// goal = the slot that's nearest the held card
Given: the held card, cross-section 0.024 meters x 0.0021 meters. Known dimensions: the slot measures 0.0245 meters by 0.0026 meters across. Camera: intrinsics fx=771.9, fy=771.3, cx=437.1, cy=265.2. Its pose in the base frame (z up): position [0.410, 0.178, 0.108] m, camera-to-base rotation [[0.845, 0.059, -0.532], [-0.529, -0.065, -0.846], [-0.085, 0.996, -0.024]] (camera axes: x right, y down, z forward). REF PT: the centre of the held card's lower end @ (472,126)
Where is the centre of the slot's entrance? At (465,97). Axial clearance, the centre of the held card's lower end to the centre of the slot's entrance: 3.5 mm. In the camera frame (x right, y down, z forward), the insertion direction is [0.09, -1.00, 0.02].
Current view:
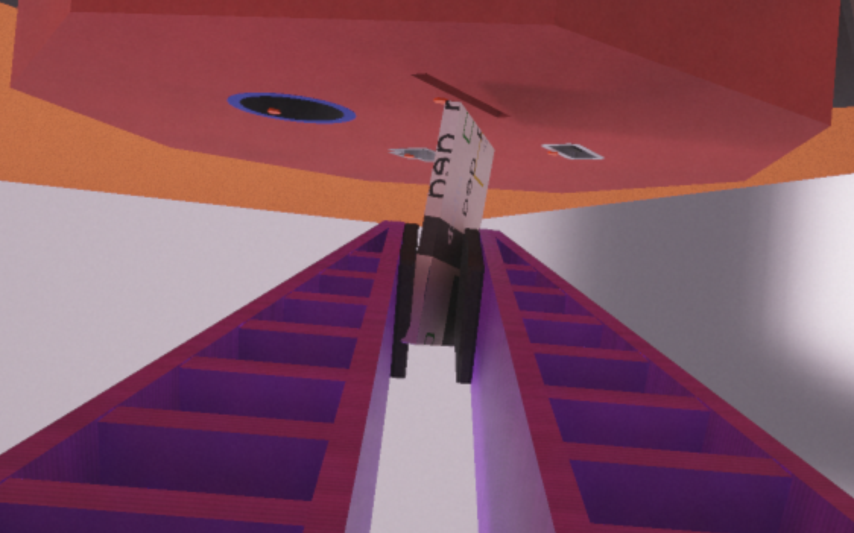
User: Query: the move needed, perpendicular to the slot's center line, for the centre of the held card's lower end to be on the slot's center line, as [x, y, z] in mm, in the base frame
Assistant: [0.0, 2.6, 0.0]

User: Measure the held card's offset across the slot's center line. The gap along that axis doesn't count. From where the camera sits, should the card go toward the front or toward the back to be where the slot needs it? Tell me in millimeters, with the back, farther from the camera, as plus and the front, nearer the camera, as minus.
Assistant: -2.2 mm

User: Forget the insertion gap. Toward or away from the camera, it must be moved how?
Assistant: Toward the camera

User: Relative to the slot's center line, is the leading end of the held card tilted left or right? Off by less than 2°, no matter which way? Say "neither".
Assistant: Right

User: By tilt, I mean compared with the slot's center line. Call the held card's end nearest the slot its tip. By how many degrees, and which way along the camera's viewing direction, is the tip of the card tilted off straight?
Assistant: 3° away from the camera

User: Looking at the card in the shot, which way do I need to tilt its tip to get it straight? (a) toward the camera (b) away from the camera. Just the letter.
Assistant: a

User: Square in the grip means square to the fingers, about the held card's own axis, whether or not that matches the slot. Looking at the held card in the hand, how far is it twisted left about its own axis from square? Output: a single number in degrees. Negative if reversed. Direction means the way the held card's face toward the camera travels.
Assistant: 17

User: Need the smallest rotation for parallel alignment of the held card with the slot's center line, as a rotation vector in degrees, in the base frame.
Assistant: [5, 3, 0]

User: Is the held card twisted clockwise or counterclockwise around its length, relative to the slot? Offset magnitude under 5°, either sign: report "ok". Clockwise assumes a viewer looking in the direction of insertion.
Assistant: Clockwise

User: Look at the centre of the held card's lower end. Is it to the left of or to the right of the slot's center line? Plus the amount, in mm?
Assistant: Right, 1.4 mm

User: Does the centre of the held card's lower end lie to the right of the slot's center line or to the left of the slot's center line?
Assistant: Right

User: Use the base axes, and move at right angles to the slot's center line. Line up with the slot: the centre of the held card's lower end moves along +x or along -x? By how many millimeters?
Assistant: 0.0 mm

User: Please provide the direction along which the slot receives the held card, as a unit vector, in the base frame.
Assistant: [0.00, 0.00, -1.00]
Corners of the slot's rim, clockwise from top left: (409,74), (426,73), (512,117), (497,117)
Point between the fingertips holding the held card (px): (436,277)
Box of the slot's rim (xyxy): [409, 73, 512, 117]
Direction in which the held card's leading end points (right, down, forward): [0.18, -0.98, 0.07]
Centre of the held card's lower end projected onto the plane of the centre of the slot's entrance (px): (474,102)
